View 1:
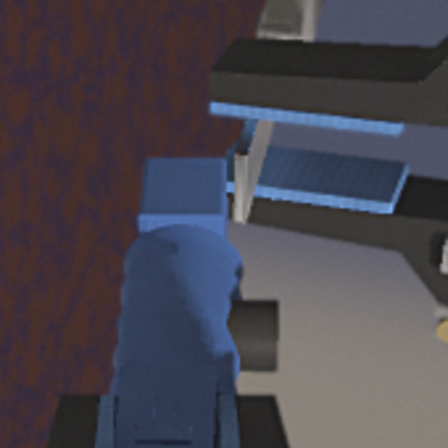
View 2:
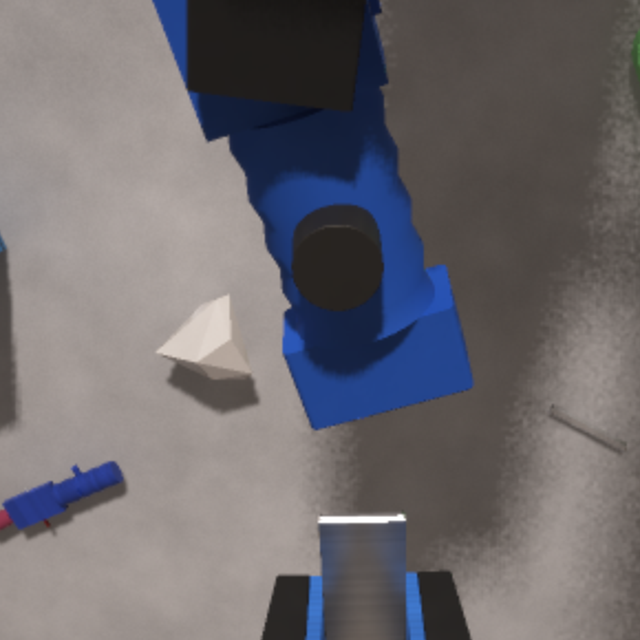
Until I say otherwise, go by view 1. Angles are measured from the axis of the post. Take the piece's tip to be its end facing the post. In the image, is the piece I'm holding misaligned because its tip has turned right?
No
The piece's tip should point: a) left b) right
b
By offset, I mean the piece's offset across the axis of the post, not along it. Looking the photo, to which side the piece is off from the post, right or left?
Left
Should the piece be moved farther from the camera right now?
Yes
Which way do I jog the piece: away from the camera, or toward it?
away
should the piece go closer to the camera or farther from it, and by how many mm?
farther from the camera, 2.6 mm
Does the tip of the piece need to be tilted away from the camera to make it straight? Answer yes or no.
yes
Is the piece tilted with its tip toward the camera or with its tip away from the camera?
It's tilted 13° with its tip toward the camera.
